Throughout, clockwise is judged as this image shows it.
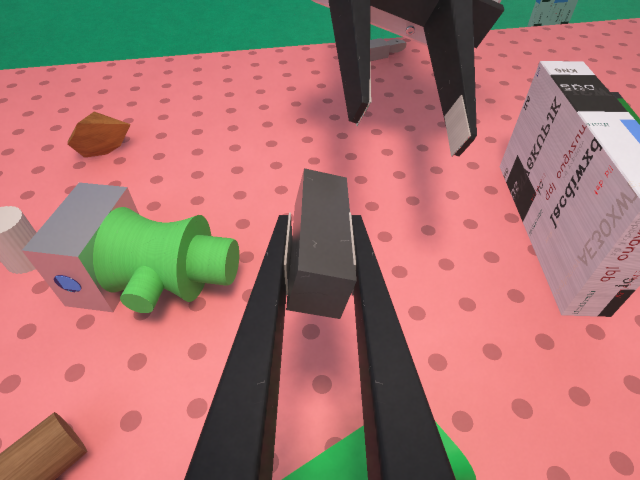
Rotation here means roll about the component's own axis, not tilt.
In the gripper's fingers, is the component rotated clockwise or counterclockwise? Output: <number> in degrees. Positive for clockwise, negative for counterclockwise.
+14
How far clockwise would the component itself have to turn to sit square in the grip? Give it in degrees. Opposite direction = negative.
-14
